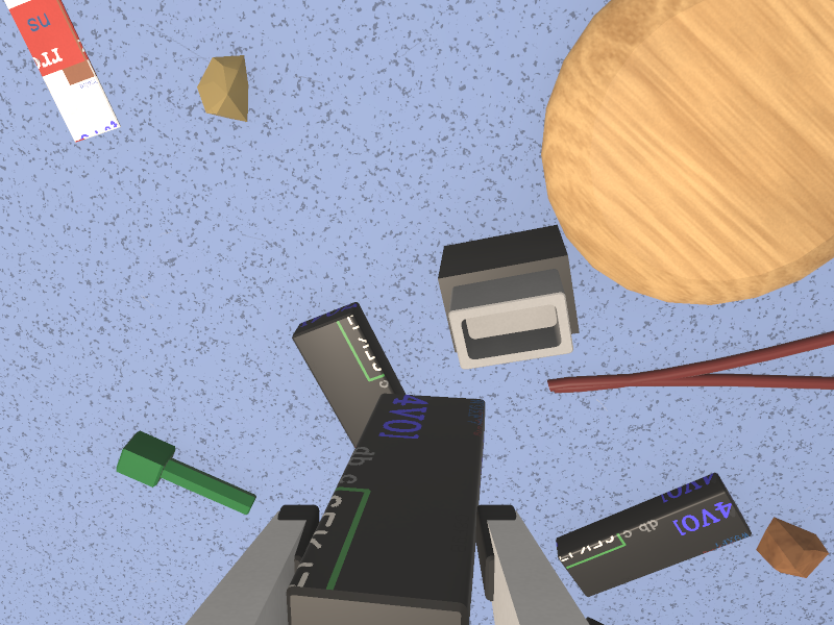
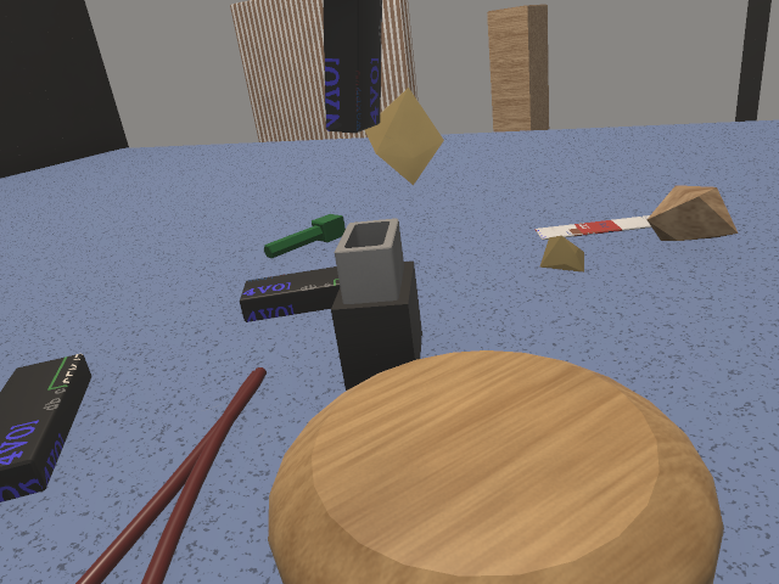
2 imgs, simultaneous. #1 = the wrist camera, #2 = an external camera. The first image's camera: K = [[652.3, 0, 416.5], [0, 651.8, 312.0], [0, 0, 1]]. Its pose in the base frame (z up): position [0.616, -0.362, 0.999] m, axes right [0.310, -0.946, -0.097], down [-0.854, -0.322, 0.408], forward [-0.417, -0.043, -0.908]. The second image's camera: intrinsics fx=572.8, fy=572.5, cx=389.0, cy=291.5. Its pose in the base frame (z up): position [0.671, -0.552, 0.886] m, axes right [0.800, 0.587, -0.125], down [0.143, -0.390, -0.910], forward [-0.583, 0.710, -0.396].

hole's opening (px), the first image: (511, 332)
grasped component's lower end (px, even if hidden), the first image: (432, 417)
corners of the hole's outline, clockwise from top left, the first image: (459, 319), (555, 303), (562, 345), (469, 360)
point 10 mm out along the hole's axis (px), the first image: (512, 348)
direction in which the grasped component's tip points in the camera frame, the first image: [0.14, -0.27, 0.95]
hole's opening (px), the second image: (368, 233)
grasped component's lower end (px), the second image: (354, 127)
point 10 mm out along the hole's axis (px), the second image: (364, 207)
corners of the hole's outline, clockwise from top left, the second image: (355, 224), (390, 220), (383, 244), (343, 248)
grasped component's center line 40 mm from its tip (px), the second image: (353, 9)
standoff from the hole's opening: 35 mm
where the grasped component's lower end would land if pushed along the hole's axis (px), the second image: (367, 217)
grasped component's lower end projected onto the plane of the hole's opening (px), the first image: (440, 353)
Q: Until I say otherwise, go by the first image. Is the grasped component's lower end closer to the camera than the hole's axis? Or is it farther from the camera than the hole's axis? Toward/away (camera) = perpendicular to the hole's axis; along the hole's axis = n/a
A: farther
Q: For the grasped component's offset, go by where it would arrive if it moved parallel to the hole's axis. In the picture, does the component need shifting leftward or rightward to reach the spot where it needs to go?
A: It needs shifting rightward.
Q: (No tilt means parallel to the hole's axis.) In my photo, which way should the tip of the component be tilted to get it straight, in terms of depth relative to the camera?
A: Toward the camera
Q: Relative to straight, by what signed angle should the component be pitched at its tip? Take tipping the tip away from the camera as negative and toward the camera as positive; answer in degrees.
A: +8°
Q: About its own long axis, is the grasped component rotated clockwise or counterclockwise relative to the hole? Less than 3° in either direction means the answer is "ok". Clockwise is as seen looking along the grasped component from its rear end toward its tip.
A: clockwise
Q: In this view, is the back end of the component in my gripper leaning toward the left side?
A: Yes
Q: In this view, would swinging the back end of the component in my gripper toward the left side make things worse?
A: Yes
